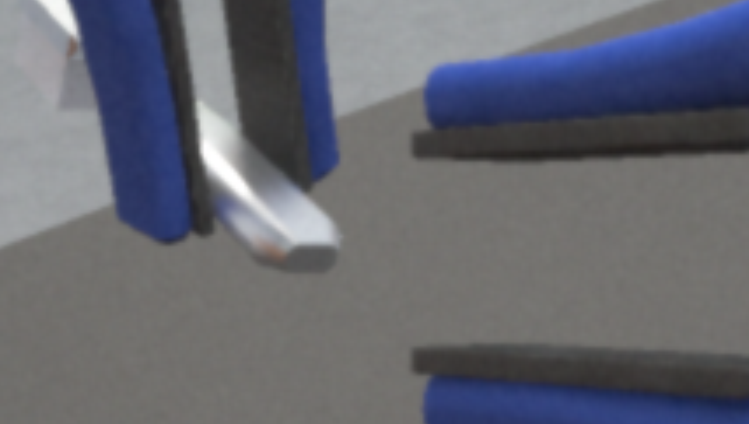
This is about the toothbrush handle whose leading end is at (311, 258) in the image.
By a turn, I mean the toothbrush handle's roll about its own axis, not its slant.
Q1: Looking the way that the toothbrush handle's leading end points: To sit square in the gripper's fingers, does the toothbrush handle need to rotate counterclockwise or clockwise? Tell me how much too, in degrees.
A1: 18° clockwise
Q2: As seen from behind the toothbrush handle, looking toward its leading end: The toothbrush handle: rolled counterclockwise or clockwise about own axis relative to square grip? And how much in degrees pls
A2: 18° counterclockwise
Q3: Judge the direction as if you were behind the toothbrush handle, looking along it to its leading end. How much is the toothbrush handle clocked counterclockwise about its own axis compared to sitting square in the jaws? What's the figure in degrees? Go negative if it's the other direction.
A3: 18
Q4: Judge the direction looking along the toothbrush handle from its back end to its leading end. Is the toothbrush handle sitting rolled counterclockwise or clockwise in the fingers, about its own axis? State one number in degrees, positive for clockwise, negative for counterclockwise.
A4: -18
